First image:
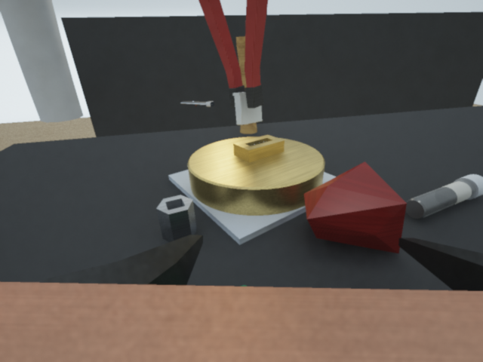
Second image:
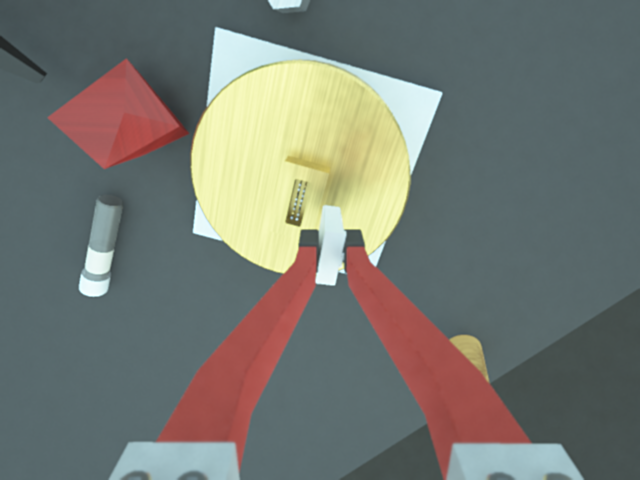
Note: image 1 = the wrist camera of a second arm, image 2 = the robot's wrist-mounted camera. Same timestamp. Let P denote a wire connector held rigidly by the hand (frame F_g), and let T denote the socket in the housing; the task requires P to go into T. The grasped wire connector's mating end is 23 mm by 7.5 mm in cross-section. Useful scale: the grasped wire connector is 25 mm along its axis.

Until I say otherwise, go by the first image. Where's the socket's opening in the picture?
(259, 141)

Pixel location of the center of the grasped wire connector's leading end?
(249, 122)

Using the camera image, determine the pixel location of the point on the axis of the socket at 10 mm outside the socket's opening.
(259, 129)

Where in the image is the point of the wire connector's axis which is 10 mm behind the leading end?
(248, 110)

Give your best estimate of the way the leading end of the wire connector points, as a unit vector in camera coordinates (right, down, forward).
[0.08, 0.94, 0.34]

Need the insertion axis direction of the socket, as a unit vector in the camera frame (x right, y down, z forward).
[0.03, 0.89, 0.45]

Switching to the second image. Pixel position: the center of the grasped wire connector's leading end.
(327, 228)

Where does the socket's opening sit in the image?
(297, 203)

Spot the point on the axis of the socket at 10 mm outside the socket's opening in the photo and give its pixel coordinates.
(294, 211)

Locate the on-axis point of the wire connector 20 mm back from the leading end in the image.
(329, 252)

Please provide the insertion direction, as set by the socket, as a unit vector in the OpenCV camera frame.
[0.09, -0.45, 0.89]

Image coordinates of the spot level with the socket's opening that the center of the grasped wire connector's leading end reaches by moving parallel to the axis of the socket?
(329, 218)

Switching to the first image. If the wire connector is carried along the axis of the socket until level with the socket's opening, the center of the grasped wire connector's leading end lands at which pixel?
(249, 136)

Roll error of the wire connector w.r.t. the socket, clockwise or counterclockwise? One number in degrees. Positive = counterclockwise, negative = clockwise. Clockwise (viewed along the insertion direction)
5

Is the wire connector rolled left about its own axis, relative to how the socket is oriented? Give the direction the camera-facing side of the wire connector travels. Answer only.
No

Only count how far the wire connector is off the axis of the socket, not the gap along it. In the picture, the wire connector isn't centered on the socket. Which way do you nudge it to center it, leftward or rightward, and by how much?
Rightward, 7.6 mm

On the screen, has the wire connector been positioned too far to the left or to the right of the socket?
It has been positioned too far to the left.

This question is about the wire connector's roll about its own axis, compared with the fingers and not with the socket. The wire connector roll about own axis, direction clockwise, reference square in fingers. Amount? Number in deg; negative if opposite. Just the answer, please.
9

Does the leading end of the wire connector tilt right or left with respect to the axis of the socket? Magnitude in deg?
Right, 3 deg

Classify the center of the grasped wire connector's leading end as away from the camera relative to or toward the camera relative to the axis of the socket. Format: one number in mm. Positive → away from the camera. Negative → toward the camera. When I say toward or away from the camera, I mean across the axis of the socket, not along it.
14.7

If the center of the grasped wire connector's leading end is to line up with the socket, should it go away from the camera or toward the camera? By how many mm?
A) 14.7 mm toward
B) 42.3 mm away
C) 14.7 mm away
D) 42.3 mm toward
A

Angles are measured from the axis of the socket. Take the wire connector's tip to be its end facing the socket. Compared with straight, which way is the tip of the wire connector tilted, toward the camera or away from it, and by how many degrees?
Toward the camera, 7°
